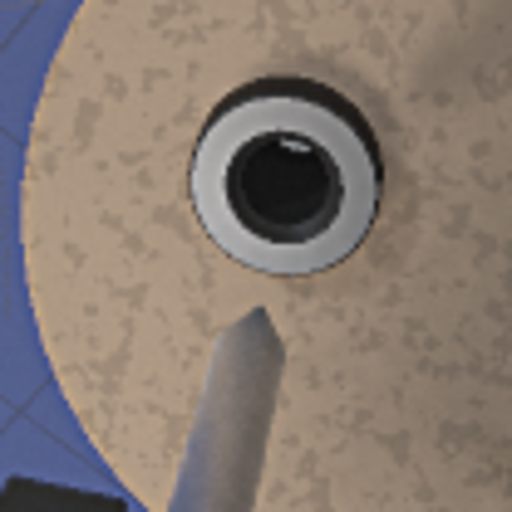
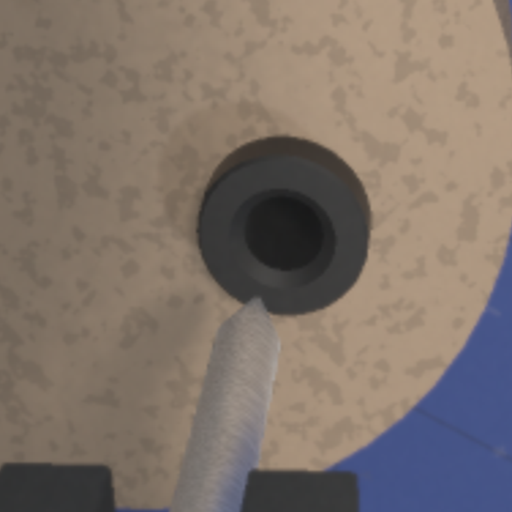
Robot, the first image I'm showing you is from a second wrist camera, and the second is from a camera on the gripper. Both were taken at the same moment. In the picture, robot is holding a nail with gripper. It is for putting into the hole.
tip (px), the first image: (260, 310)
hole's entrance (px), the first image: (284, 188)
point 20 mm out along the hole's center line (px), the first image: (261, 279)
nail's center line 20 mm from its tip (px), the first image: (231, 430)
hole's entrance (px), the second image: (282, 239)
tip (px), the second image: (257, 300)
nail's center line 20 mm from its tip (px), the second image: (231, 416)
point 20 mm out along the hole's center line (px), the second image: (261, 338)
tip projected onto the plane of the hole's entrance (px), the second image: (277, 209)
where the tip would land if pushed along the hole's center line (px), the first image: (281, 221)
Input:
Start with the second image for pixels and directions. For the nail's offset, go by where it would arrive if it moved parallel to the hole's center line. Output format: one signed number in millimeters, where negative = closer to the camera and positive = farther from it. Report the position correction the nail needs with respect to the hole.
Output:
2.8
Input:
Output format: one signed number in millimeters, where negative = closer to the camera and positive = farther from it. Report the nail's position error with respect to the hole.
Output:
-2.8
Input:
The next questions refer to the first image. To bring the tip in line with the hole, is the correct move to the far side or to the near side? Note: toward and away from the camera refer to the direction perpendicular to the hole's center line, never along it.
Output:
near side
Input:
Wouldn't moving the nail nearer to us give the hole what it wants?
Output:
Yes
